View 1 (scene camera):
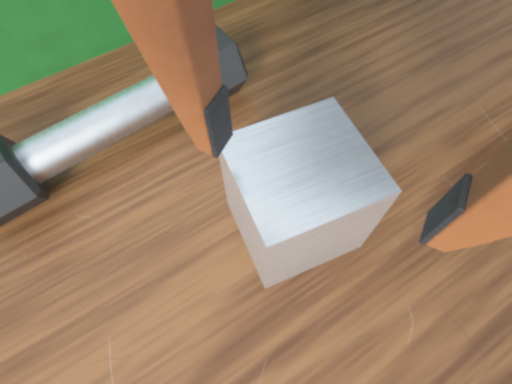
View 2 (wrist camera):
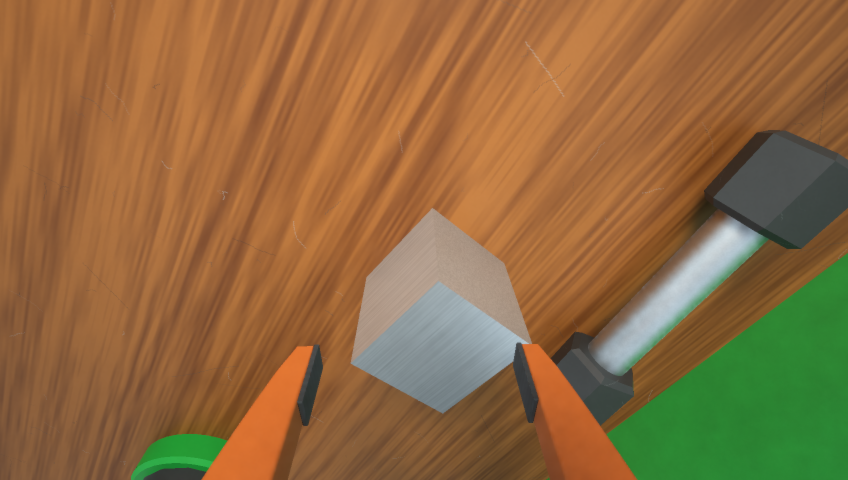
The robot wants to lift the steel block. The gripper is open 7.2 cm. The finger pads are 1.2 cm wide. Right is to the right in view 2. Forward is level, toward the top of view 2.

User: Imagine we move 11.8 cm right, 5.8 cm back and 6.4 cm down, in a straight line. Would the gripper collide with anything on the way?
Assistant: Yes.

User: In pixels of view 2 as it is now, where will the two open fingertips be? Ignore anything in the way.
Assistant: (556, 340) and (676, 339)

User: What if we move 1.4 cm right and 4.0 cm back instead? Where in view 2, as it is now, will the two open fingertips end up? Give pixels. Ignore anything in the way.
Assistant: (368, 422) and (536, 420)

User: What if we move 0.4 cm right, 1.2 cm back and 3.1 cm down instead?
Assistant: (346, 323) and (504, 321)
